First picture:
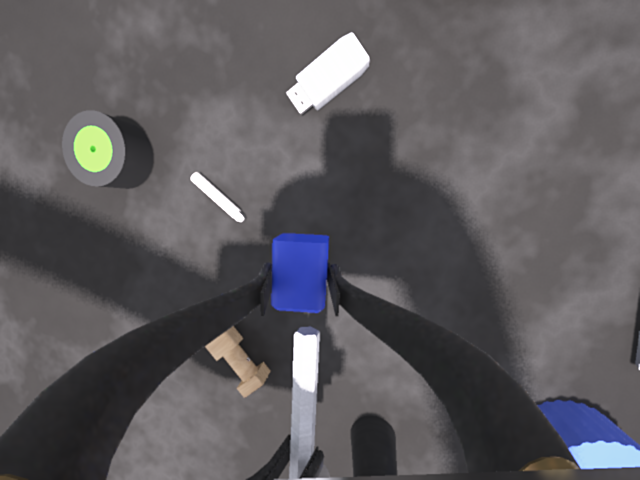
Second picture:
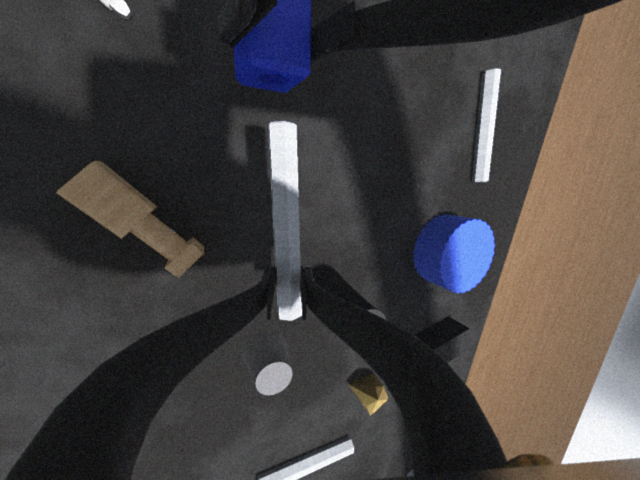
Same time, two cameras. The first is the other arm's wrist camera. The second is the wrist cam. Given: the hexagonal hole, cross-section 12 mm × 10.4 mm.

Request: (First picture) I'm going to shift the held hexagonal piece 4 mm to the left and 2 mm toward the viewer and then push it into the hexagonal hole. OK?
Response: Not yet. Swing the held hexagonal piece's tail end 3° away from the viewer, pivoting on its tip. Roll it 12° clockwise, as seen from its tail end. Then make that move, and guide it straight in.
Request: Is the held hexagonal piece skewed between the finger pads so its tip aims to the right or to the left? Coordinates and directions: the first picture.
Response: Left
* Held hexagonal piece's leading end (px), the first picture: (307, 331)
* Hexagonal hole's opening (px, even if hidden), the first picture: (299, 303)
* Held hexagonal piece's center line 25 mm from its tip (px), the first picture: (305, 381)
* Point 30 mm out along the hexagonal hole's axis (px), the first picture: (297, 365)
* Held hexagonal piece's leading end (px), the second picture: (281, 124)
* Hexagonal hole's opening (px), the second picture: (273, 79)
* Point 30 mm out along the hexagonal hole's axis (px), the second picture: (275, 166)
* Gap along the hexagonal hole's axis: 14 mm
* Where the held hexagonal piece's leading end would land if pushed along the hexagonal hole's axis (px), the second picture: (281, 83)
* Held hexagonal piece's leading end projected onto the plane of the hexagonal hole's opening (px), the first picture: (308, 302)
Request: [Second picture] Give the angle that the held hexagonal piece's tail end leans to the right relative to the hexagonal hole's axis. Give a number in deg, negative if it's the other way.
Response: 1
